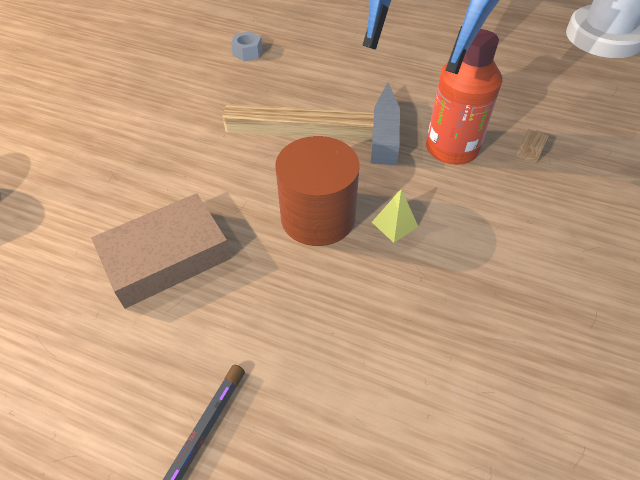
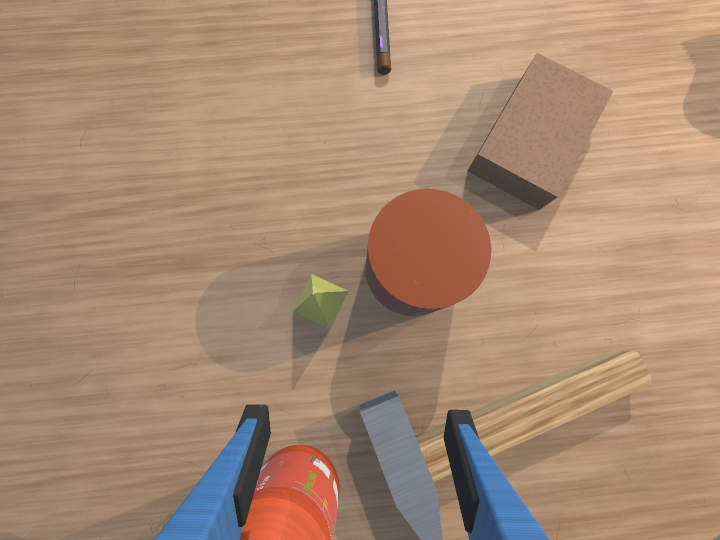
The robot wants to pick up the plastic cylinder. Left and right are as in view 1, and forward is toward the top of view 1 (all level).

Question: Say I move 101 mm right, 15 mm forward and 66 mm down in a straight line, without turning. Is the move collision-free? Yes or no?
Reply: No
